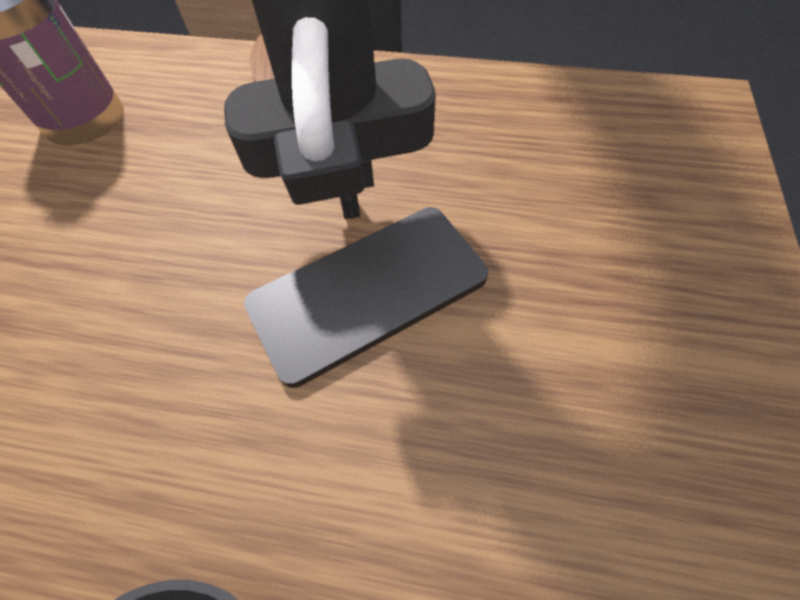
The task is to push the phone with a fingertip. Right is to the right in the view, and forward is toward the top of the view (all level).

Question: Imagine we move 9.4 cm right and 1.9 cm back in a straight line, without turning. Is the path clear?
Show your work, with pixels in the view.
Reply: Path of the gripper's tip: (350, 207) to (489, 226)
Height above the table: 0.4 cm to 0.4 cm
After 3.0 cm, a finger hits the phone at (402, 222).
Answer: No
